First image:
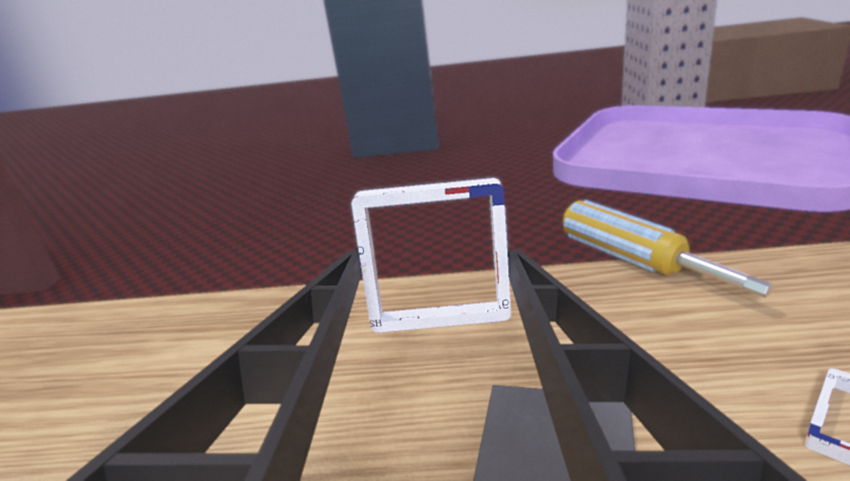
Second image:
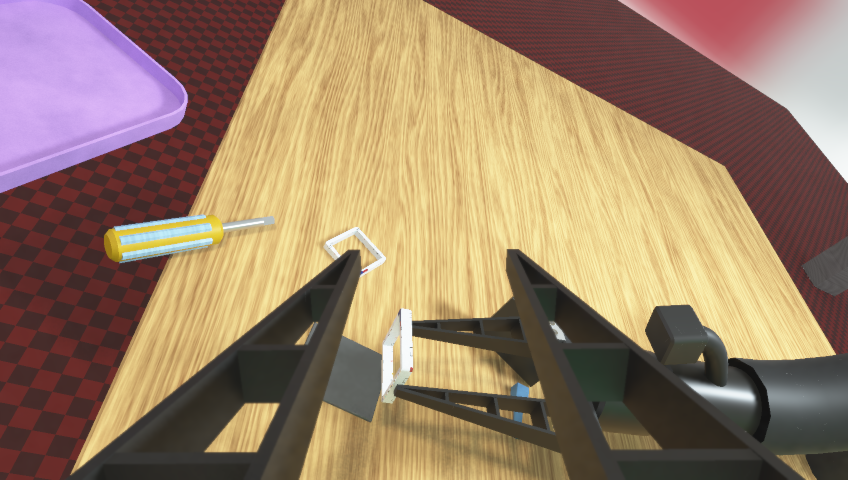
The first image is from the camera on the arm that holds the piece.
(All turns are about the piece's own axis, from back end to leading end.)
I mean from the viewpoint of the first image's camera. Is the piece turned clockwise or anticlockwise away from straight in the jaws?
anticlockwise

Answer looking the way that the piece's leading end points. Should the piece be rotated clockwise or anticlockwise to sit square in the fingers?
clockwise

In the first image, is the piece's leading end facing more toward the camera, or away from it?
away

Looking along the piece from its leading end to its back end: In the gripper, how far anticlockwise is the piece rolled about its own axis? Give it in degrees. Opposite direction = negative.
-5
